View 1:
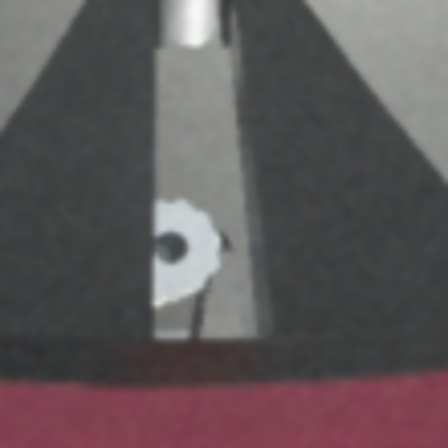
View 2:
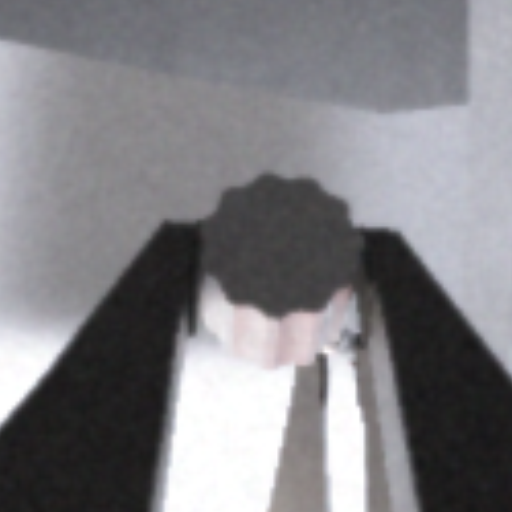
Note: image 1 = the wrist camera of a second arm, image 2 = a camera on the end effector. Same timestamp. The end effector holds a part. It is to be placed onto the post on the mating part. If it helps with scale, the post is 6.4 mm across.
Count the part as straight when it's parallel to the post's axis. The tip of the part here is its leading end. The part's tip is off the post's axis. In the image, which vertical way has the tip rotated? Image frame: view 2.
Down
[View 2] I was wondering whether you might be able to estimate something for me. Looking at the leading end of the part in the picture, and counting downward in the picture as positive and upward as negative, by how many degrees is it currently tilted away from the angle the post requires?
+16°
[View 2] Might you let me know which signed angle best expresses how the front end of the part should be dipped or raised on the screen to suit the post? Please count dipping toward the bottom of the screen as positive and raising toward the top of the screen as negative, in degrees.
-16°
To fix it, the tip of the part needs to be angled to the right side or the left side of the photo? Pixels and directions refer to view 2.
It needs to be angled to the right side.
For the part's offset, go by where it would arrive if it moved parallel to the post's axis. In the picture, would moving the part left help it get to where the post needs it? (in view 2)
Yes
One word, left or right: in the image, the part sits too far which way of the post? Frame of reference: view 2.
right
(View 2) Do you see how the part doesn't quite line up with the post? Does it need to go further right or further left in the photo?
It needs to go further left.
